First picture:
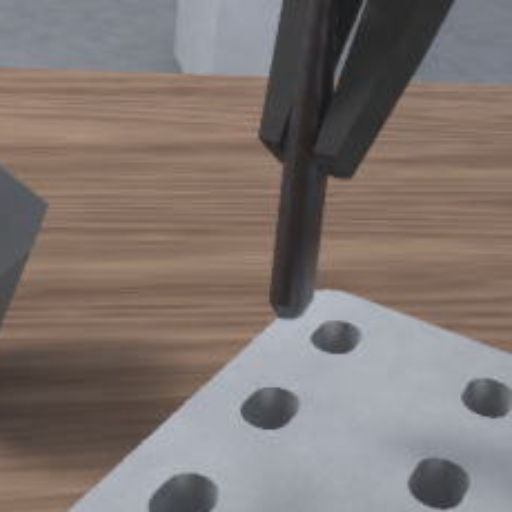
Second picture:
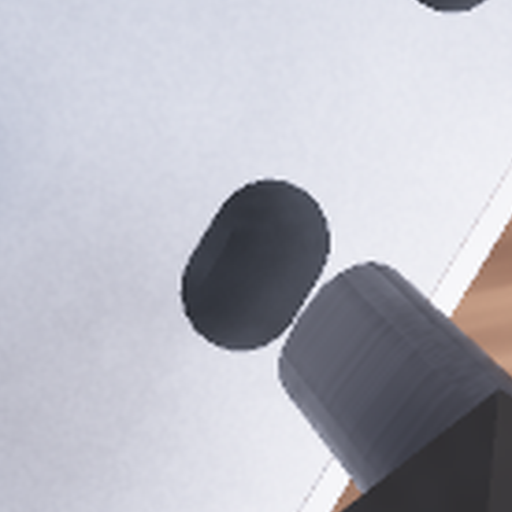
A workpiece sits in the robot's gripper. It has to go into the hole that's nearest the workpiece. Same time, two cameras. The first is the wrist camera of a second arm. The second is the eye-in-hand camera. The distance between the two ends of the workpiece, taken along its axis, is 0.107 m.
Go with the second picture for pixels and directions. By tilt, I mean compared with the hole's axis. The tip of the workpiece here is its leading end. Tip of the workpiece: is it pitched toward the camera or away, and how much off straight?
Toward, 5°

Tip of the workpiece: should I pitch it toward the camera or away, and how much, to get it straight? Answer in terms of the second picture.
Away, 5°

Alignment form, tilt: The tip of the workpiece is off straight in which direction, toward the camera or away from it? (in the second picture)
The tip is off straight by 5° toward the camera.

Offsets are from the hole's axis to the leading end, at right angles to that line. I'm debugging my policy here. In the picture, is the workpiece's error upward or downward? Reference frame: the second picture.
Downward

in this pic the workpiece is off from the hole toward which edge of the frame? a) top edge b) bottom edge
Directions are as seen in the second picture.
b

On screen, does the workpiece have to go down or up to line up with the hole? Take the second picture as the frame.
Up

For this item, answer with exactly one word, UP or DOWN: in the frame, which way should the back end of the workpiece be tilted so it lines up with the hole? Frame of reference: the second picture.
UP

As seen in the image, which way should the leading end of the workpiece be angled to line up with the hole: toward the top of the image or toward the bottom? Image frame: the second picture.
bottom

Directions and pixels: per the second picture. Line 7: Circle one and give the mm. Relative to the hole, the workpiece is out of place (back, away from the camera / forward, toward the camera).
Forward, toward the camera, 0.7 mm
